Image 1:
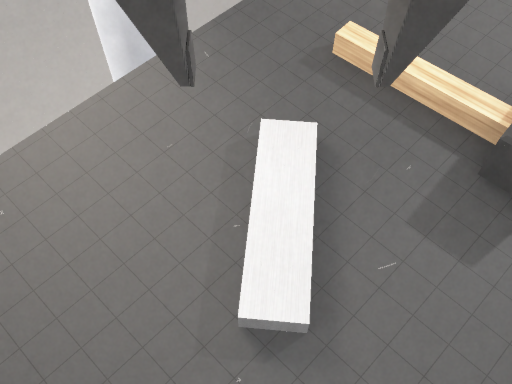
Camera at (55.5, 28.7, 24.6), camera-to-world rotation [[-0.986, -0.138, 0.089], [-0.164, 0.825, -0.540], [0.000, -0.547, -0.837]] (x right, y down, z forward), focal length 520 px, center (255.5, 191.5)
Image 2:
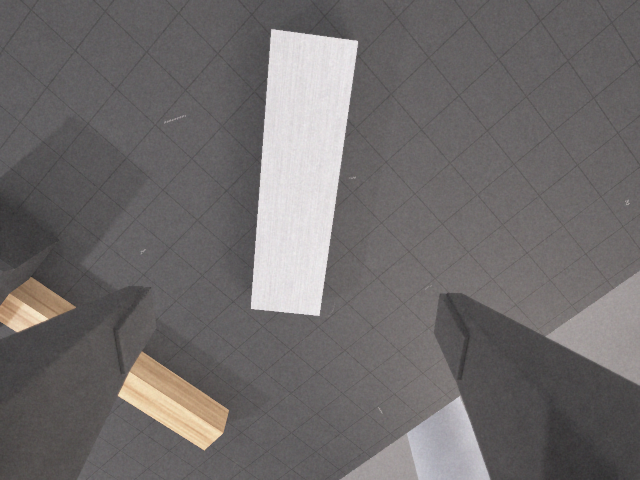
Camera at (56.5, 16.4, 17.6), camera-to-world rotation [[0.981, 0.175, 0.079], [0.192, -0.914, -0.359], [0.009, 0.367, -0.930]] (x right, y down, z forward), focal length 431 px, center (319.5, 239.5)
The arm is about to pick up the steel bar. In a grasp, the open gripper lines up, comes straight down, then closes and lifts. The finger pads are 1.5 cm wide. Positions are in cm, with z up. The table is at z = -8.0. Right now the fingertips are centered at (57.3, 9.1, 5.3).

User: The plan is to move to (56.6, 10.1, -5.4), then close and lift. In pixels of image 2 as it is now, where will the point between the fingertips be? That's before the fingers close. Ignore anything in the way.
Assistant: (295, 191)

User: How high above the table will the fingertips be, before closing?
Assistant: 2.6 cm

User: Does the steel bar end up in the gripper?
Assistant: No

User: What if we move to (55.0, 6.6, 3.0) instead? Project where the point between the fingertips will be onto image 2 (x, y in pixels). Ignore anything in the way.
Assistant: (231, 324)

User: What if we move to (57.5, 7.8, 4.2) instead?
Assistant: (297, 325)
